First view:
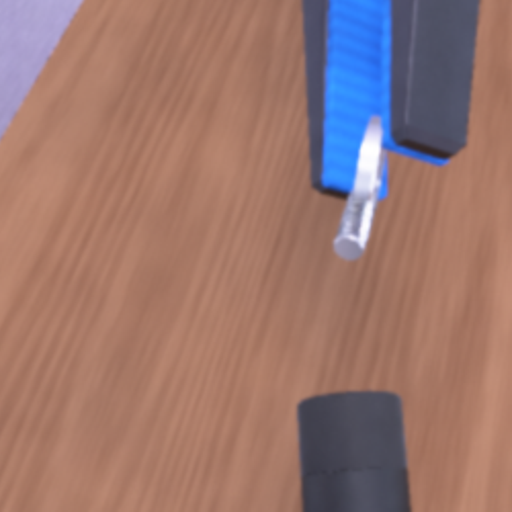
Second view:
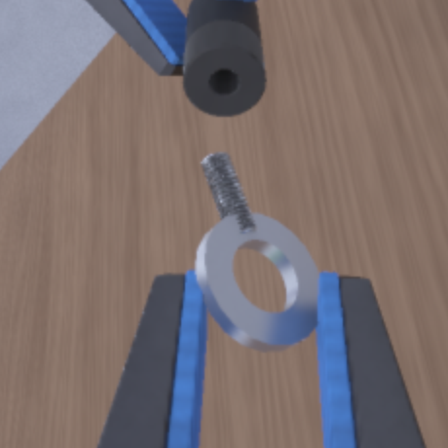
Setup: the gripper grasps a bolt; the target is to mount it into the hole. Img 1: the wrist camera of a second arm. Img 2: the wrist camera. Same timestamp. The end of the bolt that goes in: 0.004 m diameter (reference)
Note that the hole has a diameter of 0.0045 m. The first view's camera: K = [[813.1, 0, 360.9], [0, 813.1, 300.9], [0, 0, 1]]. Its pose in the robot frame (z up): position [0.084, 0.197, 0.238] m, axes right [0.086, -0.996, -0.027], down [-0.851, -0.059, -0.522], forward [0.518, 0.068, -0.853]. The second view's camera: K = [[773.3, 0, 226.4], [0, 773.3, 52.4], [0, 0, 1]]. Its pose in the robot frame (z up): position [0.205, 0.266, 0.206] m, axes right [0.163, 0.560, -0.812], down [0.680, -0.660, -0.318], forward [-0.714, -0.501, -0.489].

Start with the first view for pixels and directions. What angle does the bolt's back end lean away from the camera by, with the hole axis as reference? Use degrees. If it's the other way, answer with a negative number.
32
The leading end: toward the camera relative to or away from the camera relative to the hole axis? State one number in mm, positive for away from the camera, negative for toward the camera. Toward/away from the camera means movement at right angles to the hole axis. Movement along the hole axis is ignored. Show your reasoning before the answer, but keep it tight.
The first view: leading end at (348, 248), hole at (349, 399)
The second view: leading end at (214, 159), hole at (224, 82)
Let g be the gap along the axis, d the offset away from the first view's camera, and s the offset to the right in the first view
s ≈ 1.3 mm
In the first view it looks 18.8 mm out along the axis: 0.99 g - 0.15 d = 18.8
In the second view it looks -1.5 mm across the axis (right is positive): 0.84 d - 0.54 s = -1.5
Solving: g = 18.8 mm, d = -1.0 mm
Answer: -1.0
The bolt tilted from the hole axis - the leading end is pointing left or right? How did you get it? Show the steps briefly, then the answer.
Leading end at (348, 248)
20 mm back along its center line: (374, 162)
If it were straight, that would be at (338, 106)
The difference has a component of 33.9 px right
At about 7.24 px/mm, that's 33.9 / 7.24 = 4.7 mm
Its back end leans asin(4.7 / 20) = 14° that way, so its leading end points left
Answer: Left
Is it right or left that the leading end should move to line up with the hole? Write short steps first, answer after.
Leading end at (348, 248), hole at (349, 399)
Gap along the axis ≈ 18.8 mm
Pushed straight in, it lands at (359, 397)
Its miss has a component of 10.7 px right
Scale that way ≈ 8.32 px/mm
Offset = 10.7 / 8.32 = 1.3 mm
Answer: Left
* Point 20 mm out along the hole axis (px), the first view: (338, 243)
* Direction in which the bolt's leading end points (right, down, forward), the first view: [-0.17, 0.67, -0.73]
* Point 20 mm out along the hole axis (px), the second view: (226, 160)
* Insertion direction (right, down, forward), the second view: [-0.01, -0.46, 0.89]
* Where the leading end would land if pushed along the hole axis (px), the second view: (214, 86)
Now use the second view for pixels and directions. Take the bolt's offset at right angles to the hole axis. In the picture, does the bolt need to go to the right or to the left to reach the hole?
It needs to go to the right.
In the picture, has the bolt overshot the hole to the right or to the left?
It has overshot to the left.
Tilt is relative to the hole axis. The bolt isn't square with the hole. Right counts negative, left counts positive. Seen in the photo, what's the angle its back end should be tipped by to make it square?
19°
